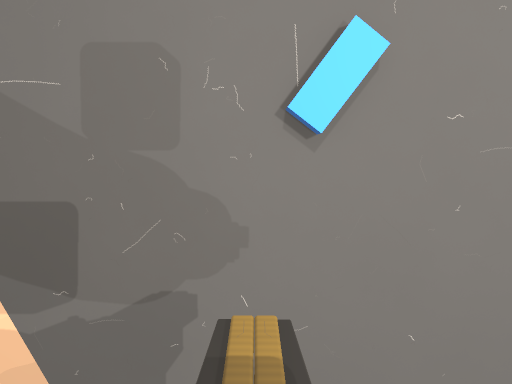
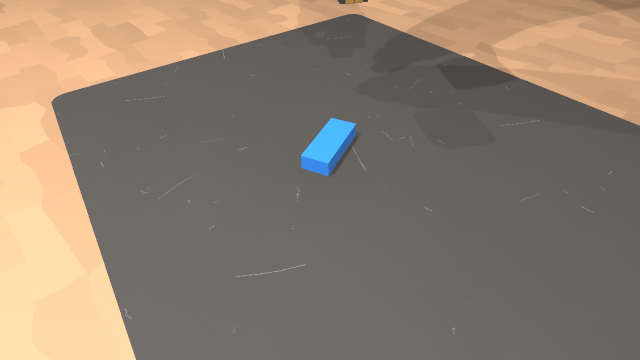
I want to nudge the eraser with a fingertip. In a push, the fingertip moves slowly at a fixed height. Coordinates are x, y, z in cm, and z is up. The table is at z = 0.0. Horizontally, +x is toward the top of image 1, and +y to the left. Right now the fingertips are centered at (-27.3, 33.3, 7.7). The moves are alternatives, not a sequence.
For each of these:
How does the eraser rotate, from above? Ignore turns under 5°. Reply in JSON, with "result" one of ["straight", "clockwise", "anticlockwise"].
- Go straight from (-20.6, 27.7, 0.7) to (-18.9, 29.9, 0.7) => {"result": "clockwise"}
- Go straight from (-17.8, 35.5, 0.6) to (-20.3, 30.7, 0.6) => {"result": "anticlockwise"}
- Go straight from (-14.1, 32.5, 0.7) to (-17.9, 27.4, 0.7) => {"result": "clockwise"}
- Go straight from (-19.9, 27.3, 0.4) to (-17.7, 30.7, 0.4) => {"result": "clockwise"}
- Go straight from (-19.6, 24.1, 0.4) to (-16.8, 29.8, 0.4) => {"result": "anticlockwise"}
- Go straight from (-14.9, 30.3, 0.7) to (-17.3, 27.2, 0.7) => {"result": "clockwise"}
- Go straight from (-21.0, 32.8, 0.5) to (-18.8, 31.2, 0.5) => {"result": "clockwise"}
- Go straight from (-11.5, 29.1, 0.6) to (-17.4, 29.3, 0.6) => {"result": "clockwise"}
